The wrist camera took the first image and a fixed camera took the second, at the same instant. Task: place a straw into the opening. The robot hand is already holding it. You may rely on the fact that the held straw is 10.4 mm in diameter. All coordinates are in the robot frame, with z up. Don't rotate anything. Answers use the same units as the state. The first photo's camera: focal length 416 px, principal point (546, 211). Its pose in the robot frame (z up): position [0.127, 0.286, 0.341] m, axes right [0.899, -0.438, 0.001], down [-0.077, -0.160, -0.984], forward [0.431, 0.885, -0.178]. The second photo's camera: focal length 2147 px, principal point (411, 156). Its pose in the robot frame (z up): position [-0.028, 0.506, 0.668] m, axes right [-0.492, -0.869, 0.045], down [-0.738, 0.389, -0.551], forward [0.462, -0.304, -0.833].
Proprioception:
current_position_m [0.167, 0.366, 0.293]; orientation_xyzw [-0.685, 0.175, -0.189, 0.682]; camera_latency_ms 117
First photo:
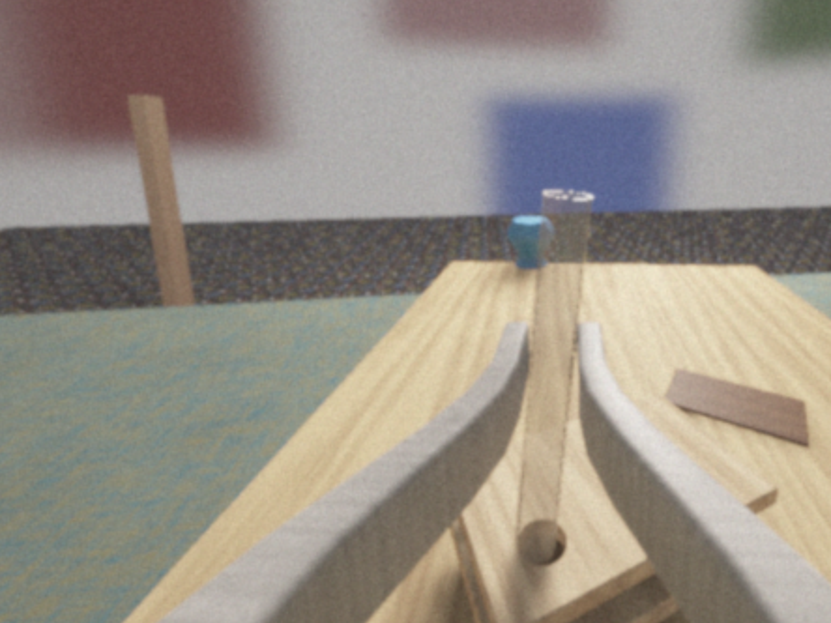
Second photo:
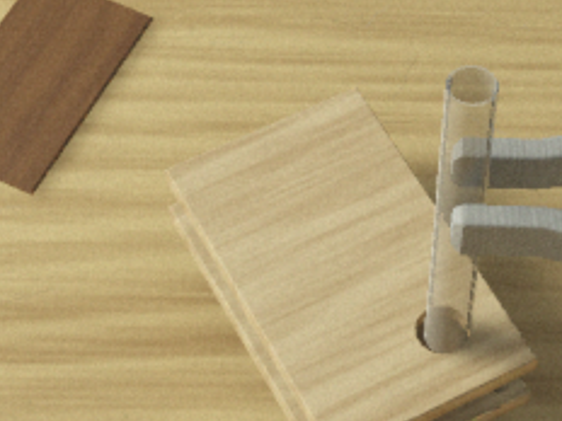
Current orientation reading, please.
[-0.685, 0.175, -0.189, 0.682]
